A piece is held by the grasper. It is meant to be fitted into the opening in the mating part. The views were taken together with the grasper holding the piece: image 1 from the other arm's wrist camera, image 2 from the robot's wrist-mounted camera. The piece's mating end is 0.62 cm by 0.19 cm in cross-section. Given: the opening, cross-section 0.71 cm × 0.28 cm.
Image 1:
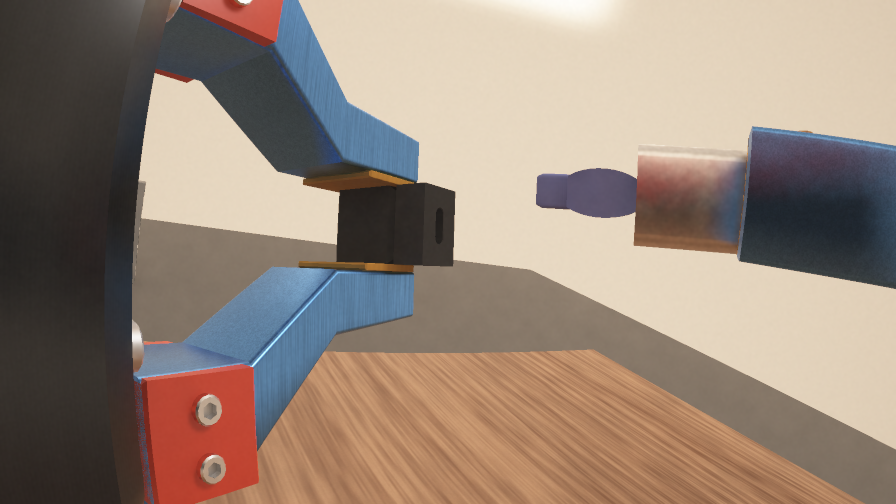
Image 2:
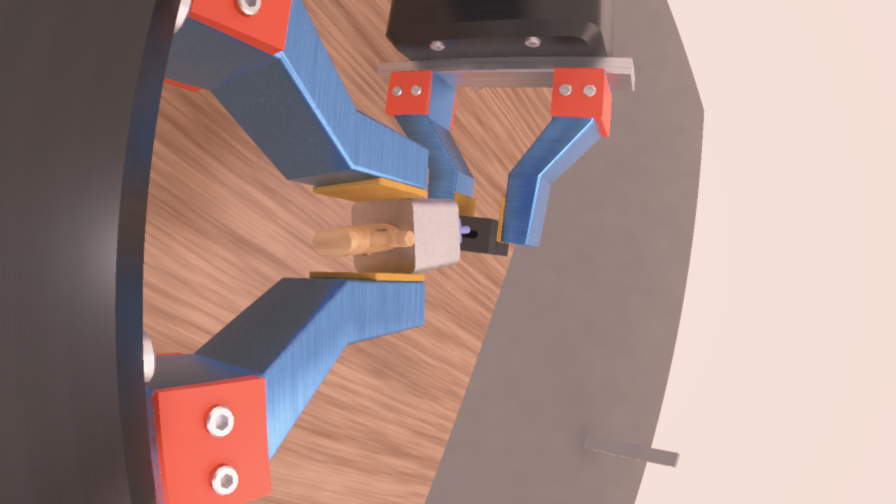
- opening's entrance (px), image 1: [439, 226]
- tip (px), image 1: [537, 190]
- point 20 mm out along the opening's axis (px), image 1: [535, 223]
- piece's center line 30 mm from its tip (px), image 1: [706, 200]
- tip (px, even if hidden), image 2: [461, 229]
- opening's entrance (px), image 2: [467, 233]
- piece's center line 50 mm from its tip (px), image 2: [347, 240]
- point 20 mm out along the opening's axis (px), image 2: [442, 227]
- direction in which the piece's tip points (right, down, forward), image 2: [0.47, -0.08, 0.88]
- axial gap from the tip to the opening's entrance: 20.3 mm
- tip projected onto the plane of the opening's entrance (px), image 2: [485, 235]
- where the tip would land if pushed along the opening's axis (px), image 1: [440, 195]
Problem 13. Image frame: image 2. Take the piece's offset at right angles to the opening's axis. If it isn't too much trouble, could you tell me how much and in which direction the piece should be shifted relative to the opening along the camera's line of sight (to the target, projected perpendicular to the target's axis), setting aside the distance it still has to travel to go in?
6.0 mm away from the camera
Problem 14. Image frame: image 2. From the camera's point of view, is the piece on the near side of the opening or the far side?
The near side.
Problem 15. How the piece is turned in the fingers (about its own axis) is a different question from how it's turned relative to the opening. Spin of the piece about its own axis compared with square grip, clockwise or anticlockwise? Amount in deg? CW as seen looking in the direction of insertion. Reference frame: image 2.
0°
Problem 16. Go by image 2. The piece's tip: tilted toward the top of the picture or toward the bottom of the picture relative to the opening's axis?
up
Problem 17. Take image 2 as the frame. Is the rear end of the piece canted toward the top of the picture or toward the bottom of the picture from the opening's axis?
down
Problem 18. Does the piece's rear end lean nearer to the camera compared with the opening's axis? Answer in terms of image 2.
no
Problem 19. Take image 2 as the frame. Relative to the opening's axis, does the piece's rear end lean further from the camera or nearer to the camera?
further
